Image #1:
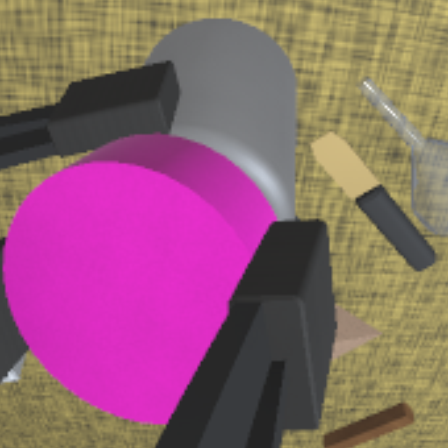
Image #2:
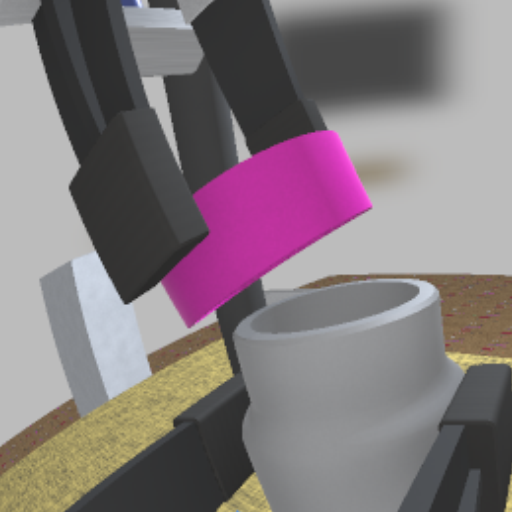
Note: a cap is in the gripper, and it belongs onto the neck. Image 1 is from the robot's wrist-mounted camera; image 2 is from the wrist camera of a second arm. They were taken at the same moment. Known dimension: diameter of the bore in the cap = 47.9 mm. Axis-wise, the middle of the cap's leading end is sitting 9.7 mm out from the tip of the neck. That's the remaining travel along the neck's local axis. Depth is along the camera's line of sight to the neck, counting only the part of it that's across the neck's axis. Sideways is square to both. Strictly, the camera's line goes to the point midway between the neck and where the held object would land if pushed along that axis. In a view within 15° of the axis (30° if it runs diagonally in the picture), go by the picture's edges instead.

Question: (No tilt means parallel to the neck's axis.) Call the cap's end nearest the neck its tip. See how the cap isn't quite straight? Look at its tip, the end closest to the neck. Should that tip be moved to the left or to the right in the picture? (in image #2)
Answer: Left
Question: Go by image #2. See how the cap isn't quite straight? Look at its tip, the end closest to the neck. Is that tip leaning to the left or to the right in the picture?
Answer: Right
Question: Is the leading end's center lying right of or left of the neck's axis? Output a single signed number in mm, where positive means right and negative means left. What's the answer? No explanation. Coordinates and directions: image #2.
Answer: -11
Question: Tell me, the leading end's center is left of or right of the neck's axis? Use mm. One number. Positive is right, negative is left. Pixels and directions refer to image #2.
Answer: -11
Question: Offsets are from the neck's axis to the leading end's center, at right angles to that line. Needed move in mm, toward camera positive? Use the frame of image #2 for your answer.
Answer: 12 mm
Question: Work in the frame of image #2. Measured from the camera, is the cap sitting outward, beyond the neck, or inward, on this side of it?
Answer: Outward
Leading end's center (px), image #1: [163, 259]
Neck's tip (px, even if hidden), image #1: [174, 281]
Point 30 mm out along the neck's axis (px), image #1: [156, 391]
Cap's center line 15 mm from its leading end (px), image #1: [135, 294]
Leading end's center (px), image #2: [278, 264]
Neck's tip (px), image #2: [334, 303]
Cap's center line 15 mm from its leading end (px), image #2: [249, 209]
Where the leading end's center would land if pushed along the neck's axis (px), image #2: [285, 304]
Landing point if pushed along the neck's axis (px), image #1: [171, 227]
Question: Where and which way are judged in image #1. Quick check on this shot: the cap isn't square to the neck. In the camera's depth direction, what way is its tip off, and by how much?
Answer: Away from the camera, 15°
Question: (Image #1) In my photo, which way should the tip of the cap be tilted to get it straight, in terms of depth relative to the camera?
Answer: Toward the camera
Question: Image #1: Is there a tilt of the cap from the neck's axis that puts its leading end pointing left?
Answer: No
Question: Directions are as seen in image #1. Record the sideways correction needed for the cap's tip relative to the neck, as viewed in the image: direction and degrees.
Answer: Left, 14°
